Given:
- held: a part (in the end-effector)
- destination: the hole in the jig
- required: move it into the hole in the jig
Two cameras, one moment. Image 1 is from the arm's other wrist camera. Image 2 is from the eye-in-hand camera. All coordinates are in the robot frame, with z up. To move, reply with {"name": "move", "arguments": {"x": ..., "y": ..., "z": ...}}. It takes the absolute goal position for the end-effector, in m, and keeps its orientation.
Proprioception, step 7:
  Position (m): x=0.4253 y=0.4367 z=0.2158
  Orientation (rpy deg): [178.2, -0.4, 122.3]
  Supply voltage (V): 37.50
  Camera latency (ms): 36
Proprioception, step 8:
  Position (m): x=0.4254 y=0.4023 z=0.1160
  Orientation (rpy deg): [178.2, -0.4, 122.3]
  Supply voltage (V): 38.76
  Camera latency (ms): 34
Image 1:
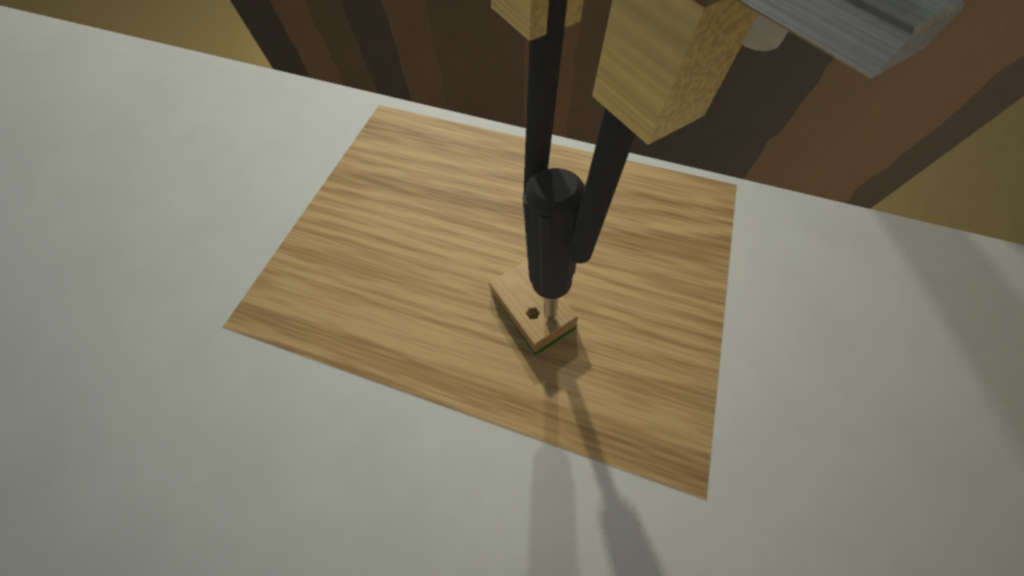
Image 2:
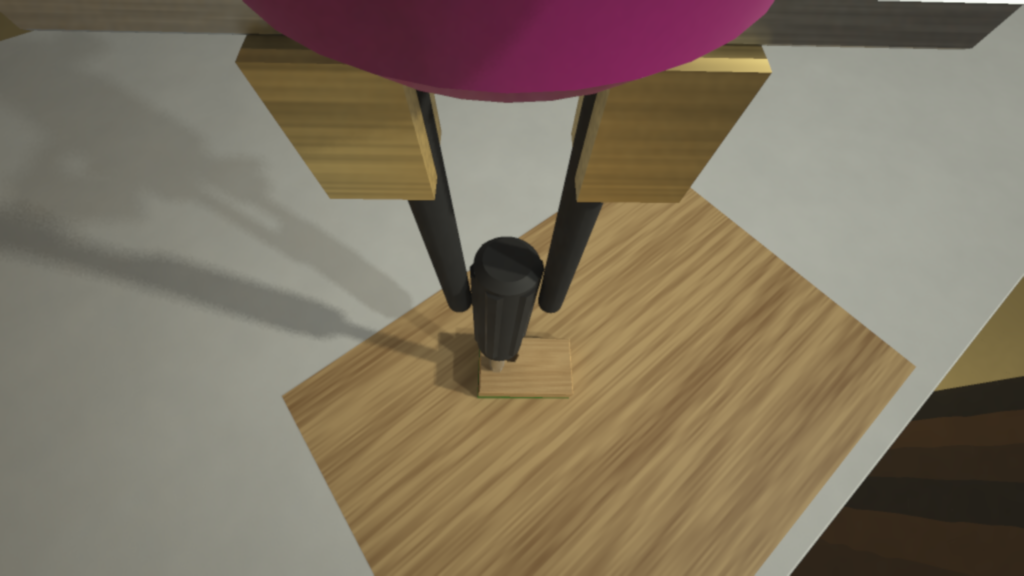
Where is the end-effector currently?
x=0.4254 y=0.4023 z=0.1160

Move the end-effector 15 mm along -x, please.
{"name": "move", "arguments": {"x": 0.4104, "y": 0.4023, "z": 0.1160}}

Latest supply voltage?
38.76 V
